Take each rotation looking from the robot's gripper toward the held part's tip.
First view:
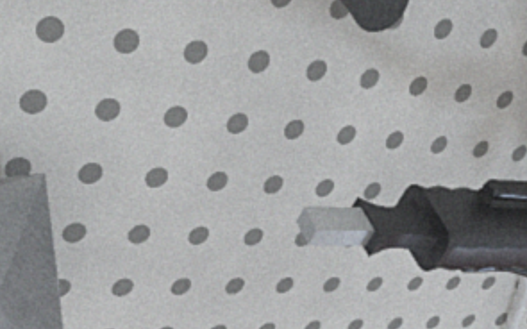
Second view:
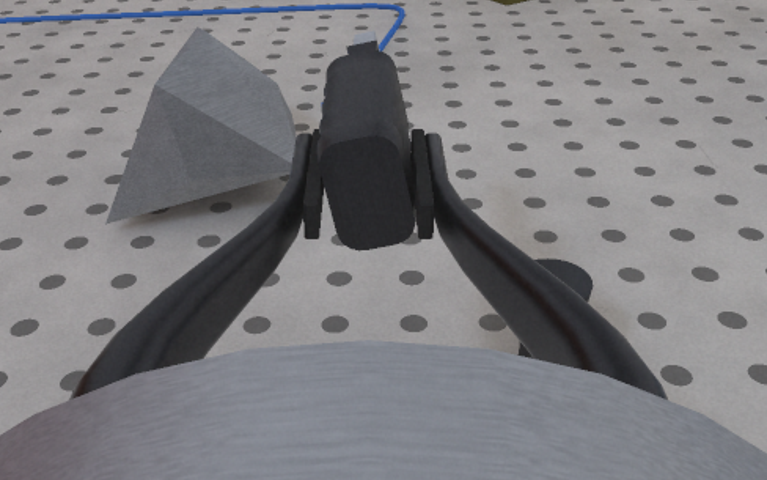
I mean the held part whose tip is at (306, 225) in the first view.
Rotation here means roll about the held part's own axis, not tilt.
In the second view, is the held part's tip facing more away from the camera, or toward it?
away

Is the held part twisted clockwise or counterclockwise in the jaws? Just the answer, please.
counterclockwise
